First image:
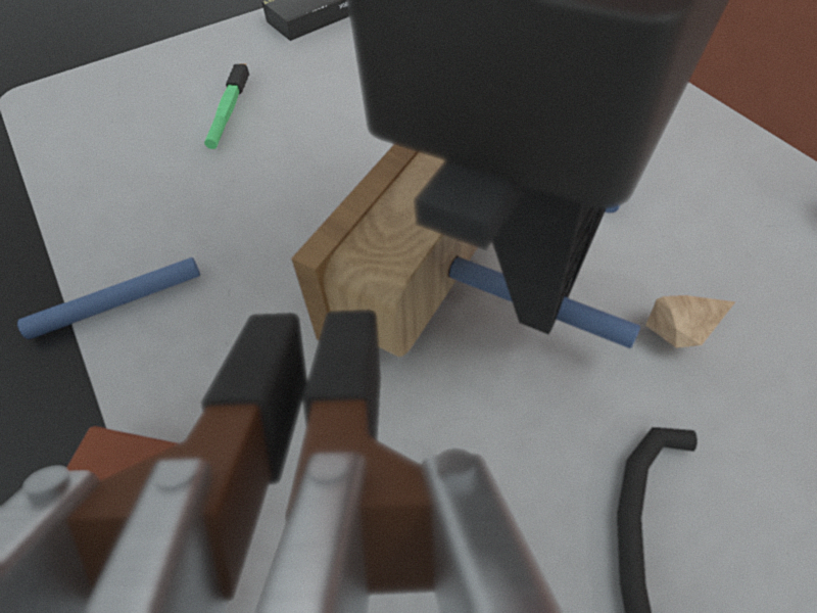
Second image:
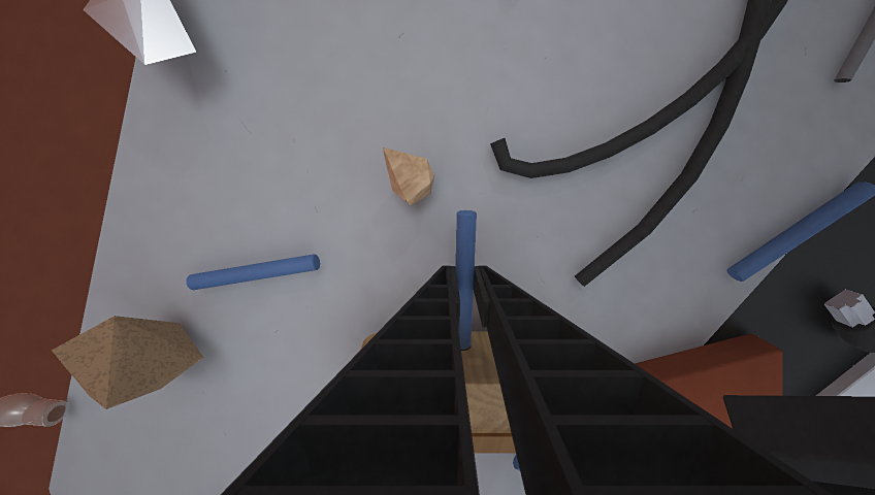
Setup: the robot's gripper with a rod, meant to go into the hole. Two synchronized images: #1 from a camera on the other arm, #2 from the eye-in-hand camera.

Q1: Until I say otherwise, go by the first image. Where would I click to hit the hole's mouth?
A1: [453, 266]
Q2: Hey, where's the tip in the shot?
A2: [454, 266]
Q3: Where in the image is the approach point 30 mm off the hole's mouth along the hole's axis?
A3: [530, 299]
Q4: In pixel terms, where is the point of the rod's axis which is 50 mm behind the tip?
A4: [589, 319]
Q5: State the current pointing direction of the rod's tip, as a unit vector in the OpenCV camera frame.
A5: [-0.86, -0.37, 0.34]
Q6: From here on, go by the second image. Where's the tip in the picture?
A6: [462, 344]
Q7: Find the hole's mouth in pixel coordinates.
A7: [462, 345]
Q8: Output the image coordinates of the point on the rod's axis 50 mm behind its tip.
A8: [465, 247]
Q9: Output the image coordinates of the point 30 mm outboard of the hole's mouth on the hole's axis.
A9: [463, 288]
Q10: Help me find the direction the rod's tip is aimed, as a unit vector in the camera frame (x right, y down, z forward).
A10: [0.00, 0.94, 0.33]
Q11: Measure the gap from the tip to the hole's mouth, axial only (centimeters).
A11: 0.03 cm
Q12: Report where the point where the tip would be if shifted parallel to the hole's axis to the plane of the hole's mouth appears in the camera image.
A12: [462, 345]
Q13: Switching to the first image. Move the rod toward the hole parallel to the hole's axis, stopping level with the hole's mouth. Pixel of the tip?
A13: [453, 266]
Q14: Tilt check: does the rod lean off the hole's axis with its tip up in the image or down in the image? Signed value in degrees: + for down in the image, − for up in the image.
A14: 2
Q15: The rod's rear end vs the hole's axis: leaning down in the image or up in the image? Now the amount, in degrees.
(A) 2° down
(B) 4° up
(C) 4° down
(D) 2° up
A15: D
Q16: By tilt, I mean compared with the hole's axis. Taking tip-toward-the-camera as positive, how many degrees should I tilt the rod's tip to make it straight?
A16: 2 degrees
